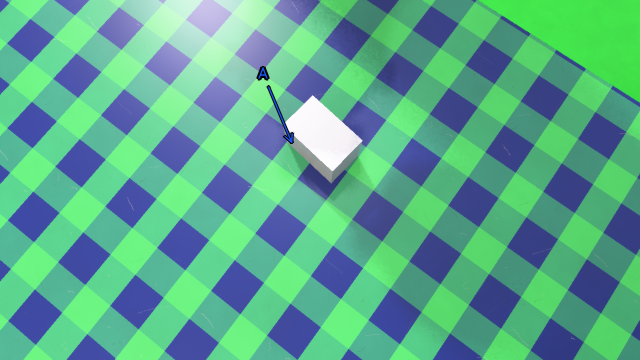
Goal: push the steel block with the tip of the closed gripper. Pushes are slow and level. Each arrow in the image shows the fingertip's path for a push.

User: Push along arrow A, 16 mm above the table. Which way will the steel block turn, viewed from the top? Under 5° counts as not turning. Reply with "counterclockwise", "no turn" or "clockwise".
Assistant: counterclockwise
